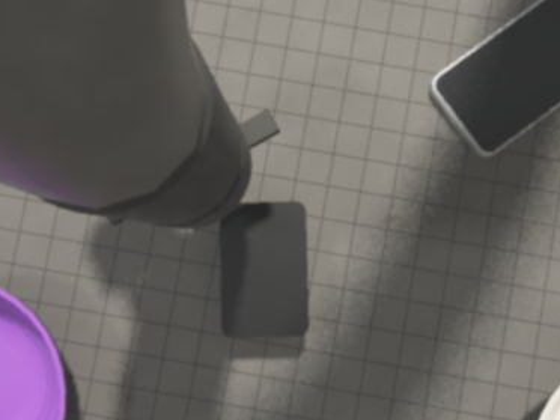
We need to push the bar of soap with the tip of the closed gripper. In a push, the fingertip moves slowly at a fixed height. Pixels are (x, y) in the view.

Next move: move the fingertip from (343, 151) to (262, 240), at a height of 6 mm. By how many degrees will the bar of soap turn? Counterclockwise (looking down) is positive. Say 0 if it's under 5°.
18
